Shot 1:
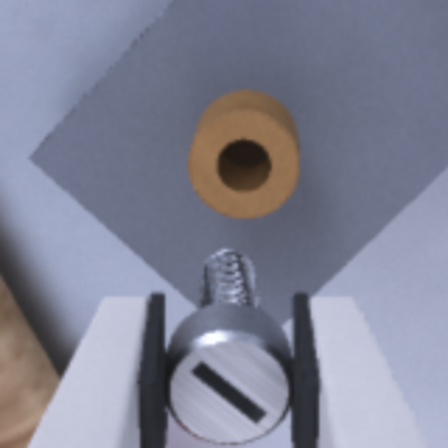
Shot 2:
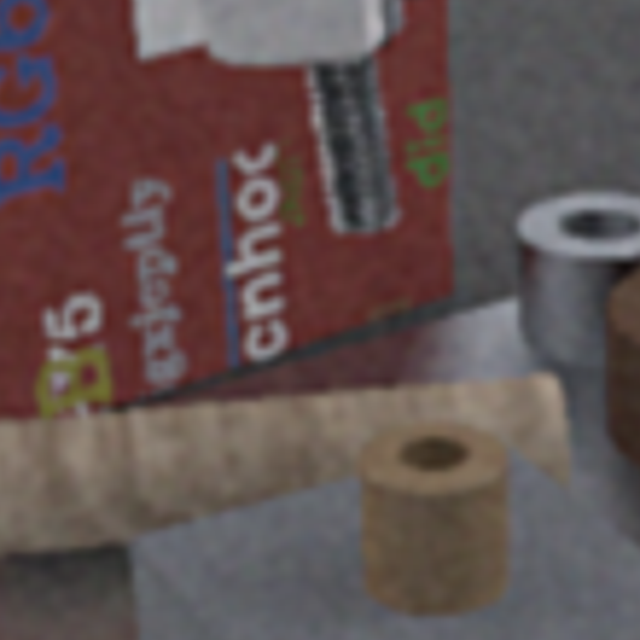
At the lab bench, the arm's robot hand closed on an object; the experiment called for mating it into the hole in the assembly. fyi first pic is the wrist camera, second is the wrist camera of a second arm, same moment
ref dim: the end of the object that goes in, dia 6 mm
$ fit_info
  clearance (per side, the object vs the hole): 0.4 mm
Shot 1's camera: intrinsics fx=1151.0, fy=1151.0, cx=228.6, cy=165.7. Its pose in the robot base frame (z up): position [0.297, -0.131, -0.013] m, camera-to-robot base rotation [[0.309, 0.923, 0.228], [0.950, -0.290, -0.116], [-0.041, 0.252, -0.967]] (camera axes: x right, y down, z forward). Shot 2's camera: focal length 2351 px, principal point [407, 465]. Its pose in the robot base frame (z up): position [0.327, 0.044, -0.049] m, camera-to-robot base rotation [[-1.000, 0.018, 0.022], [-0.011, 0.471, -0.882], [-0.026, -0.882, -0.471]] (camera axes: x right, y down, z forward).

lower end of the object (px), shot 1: [229, 274]
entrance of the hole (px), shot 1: [243, 165]
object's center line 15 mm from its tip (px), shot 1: [229, 344]
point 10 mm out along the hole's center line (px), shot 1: [241, 188]
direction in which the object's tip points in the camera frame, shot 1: [0.00, -0.35, 0.94]
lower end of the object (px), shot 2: [365, 221]
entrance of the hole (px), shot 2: [433, 453]
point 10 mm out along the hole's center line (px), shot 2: [431, 354]
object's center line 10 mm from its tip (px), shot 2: [349, 114]
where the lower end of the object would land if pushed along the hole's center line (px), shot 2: [373, 440]
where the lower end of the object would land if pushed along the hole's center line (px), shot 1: [236, 213]
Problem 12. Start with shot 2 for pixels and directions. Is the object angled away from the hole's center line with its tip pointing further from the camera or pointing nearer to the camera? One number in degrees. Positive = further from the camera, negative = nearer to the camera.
0
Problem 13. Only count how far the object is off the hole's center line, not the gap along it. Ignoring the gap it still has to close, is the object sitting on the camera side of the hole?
No
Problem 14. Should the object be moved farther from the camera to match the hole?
No
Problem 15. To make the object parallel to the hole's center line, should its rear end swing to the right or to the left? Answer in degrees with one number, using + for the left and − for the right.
-6
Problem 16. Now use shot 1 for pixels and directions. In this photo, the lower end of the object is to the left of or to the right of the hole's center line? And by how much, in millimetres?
0 mm
